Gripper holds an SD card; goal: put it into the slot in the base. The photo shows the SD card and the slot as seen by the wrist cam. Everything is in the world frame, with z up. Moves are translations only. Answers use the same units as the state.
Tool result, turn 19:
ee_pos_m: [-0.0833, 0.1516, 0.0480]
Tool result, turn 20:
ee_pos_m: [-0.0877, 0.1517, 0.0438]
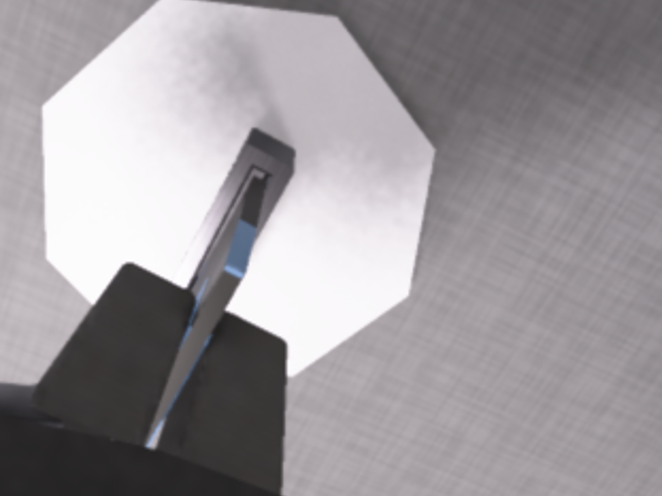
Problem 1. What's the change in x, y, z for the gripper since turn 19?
[-0.0044, 0.0001, -0.0042]
